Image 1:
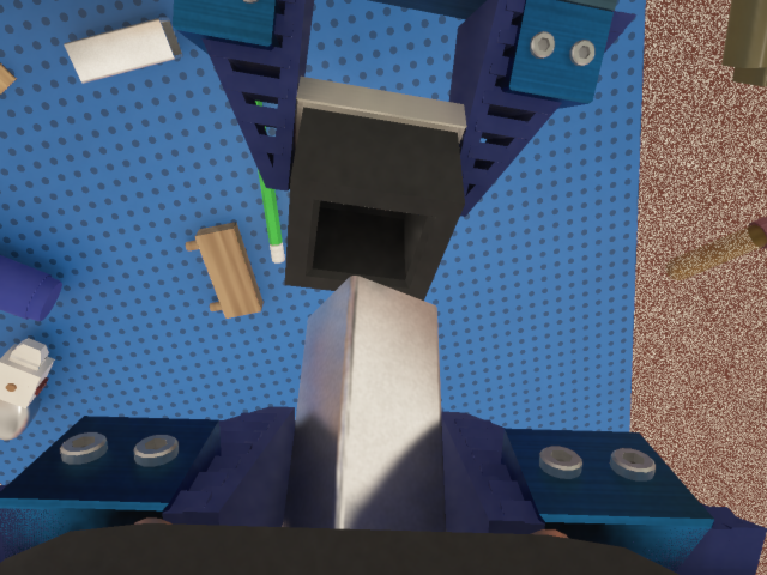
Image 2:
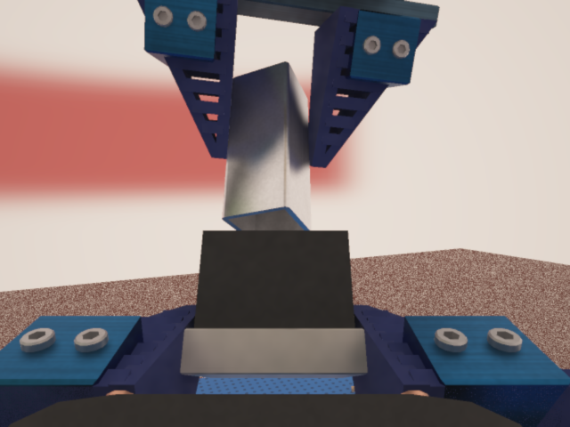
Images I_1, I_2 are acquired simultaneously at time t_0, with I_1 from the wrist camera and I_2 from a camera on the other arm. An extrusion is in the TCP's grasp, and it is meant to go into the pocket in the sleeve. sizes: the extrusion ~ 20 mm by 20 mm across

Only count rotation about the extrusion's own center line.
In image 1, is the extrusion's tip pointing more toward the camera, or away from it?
away
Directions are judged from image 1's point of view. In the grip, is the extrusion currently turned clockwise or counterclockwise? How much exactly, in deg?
clockwise, 31°
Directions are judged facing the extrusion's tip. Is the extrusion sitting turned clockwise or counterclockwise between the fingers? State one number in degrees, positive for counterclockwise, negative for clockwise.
31
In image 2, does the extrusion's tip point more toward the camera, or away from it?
toward
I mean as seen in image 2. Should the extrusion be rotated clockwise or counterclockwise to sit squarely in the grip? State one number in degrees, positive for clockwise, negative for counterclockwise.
31
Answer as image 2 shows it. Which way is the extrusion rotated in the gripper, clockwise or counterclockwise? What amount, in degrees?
counterclockwise, 31°
